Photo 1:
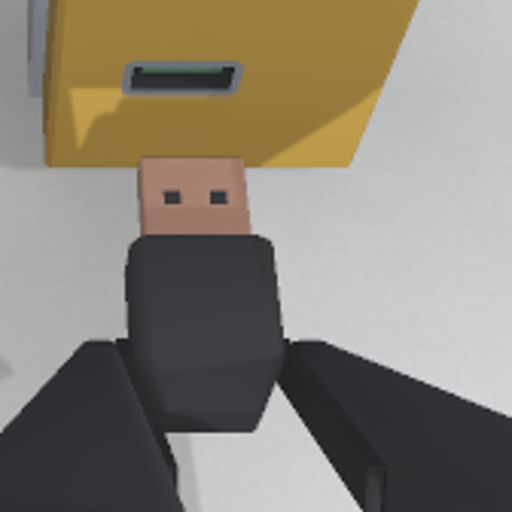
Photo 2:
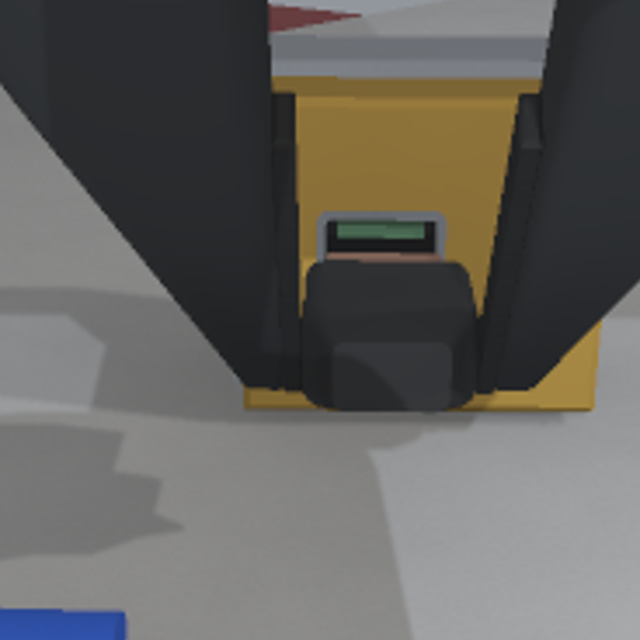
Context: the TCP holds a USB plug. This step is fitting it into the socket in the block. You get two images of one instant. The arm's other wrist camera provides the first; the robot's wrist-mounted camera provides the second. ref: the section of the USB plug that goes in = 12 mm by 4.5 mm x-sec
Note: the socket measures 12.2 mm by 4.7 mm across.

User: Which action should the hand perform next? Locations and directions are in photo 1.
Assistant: It's lined up and straight, so slide it straight in.
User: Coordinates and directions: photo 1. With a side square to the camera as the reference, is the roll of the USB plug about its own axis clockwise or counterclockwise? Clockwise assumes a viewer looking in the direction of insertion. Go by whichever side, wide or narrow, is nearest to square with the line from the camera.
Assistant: Clockwise
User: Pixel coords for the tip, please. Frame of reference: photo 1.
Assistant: (189, 166)
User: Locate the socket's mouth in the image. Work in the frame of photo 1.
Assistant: (181, 78)
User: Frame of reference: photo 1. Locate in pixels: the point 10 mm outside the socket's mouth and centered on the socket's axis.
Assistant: (187, 147)
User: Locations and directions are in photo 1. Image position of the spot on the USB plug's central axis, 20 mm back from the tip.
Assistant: (202, 318)
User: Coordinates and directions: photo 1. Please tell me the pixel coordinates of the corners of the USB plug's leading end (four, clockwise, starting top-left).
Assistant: (140, 156), (243, 156), (237, 177), (136, 177)
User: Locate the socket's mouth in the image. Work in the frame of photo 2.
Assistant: (381, 241)
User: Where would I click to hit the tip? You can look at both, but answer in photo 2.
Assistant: (383, 274)
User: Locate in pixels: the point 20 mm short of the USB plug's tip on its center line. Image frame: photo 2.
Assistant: (388, 333)
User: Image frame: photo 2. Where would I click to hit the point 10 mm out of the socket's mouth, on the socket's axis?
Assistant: (383, 266)
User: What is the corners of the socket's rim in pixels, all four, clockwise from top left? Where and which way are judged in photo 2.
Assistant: (326, 220), (437, 220), (435, 263), (325, 262)
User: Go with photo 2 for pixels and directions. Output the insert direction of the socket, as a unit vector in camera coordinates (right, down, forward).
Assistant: [0.01, -0.49, 0.87]
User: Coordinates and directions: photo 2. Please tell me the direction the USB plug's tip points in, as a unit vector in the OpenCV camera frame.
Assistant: [0.01, -0.49, 0.87]
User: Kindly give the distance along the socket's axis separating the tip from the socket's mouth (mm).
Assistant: 12.8
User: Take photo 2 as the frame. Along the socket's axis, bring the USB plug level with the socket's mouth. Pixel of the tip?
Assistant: (381, 241)
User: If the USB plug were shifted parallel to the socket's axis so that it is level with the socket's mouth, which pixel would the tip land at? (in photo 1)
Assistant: (181, 78)
